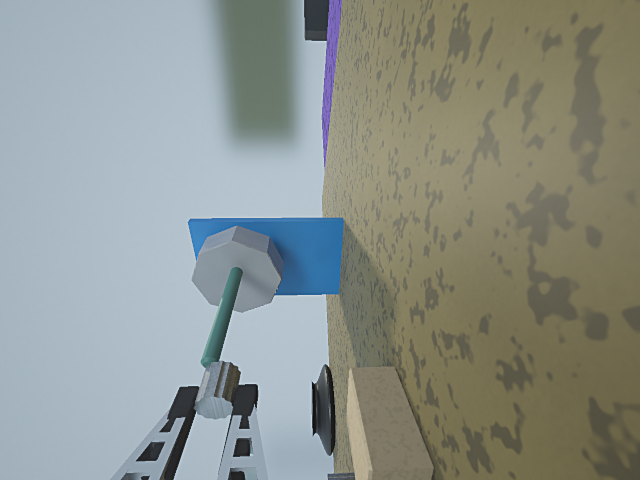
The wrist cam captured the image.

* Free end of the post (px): (208, 365)
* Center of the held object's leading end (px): (222, 372)
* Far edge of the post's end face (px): (207, 369)
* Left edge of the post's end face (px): (202, 364)
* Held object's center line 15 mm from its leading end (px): (214, 407)
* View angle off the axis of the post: 54 degrees
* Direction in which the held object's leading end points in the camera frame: [-0.05, -0.51, 0.86]
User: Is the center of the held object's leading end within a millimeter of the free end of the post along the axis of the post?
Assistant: Yes
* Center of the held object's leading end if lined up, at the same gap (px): (208, 365)
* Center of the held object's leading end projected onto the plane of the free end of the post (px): (223, 372)
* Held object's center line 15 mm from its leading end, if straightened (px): (214, 407)
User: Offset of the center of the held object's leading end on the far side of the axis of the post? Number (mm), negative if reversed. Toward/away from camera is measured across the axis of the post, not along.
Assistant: 2.6
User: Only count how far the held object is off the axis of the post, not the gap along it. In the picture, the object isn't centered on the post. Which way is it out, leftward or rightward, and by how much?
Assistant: Rightward, 6.3 mm
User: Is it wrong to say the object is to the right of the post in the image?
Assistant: No
